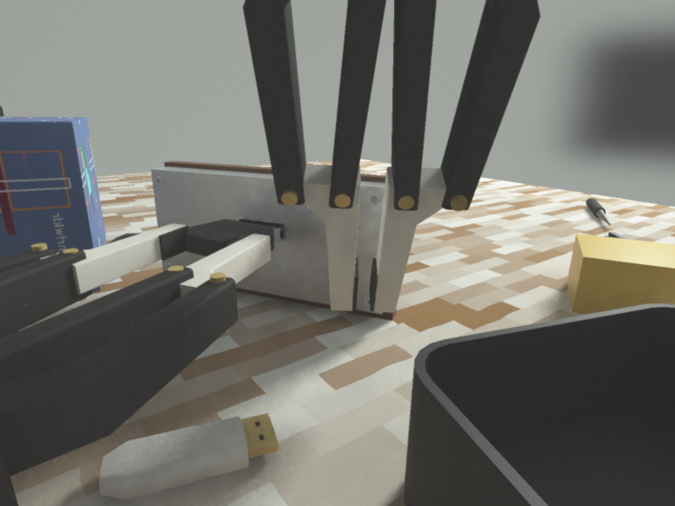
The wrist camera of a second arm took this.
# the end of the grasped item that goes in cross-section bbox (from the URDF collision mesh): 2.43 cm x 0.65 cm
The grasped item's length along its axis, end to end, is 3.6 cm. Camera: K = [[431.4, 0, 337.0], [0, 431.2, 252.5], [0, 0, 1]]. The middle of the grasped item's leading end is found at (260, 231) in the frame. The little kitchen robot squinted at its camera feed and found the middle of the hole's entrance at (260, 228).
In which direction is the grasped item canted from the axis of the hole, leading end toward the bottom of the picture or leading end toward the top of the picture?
Down
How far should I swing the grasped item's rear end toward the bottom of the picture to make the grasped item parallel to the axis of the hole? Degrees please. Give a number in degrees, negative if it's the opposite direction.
+6
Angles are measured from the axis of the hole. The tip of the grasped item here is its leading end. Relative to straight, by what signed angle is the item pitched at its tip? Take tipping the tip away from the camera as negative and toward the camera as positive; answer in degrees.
+7°
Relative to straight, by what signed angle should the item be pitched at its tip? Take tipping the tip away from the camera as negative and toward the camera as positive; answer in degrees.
-7°
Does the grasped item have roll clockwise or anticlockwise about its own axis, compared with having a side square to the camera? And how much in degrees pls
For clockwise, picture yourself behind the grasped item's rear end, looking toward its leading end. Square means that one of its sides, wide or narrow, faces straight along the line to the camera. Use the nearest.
20° clockwise
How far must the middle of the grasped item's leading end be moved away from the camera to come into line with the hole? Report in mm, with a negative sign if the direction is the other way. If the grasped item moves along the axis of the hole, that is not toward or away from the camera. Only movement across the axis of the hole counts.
+0.5
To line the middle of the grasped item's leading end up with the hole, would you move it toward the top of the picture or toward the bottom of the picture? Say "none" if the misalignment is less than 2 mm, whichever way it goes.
none
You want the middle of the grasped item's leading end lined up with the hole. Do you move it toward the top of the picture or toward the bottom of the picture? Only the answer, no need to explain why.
Up
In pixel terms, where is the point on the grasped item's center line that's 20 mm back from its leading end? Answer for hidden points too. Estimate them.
(231, 239)
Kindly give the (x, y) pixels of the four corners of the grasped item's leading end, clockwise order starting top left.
(241, 221), (280, 228), (280, 241), (241, 233)
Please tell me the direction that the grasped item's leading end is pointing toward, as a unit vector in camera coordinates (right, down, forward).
[0.50, -0.22, 0.84]
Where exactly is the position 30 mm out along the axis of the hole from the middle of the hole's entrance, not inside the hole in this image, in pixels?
(224, 244)
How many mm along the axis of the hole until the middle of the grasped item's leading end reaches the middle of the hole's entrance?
2.0 mm
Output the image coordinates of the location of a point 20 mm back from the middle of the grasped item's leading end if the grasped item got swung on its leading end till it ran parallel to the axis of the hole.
(236, 241)
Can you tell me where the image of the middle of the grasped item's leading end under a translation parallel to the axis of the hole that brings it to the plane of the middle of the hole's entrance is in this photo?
(262, 230)
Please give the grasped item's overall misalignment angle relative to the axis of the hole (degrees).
9
